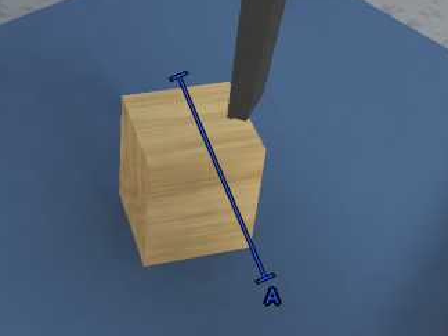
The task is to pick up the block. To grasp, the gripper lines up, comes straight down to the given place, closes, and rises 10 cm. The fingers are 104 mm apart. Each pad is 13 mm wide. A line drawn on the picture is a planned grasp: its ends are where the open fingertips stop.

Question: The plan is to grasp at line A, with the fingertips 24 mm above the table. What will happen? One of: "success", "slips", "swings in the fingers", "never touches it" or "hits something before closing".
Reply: success
